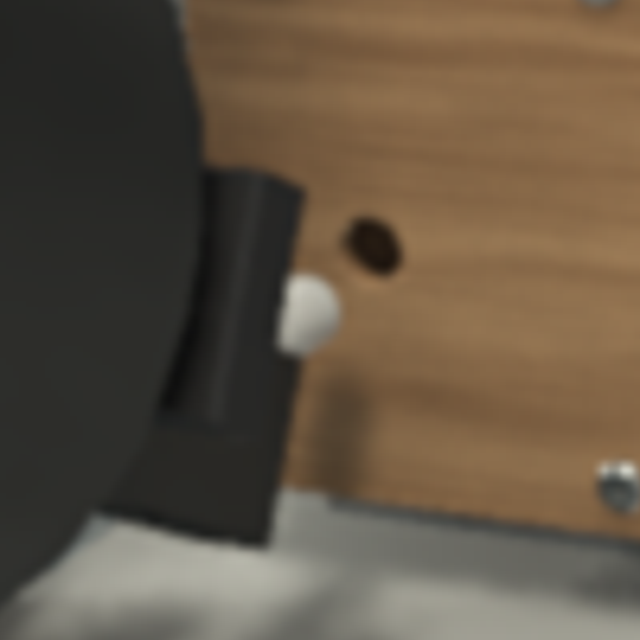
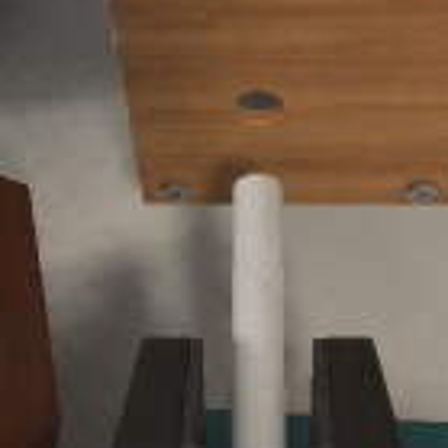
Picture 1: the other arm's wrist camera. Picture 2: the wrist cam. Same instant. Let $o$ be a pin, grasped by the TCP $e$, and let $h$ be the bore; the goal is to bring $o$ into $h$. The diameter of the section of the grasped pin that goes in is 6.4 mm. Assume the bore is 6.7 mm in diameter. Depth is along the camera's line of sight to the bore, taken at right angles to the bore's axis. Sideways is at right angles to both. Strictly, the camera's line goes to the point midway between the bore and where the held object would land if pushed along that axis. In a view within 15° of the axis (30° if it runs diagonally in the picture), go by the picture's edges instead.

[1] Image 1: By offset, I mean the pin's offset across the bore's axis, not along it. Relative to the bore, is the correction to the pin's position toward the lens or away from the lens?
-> Toward the lens
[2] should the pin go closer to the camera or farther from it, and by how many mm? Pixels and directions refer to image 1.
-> closer to the camera, 1.1 mm
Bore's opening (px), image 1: (369,251)
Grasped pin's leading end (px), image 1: (311,309)
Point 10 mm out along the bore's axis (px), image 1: (318,284)
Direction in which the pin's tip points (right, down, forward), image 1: [0.42, -0.30, 0.86]
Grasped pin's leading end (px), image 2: (257,185)
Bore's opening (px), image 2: (258,108)
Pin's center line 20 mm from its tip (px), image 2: (257,319)
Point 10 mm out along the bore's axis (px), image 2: (258,168)
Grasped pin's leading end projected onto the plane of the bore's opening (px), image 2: (257,116)
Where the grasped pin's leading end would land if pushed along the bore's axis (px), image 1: (370,270)
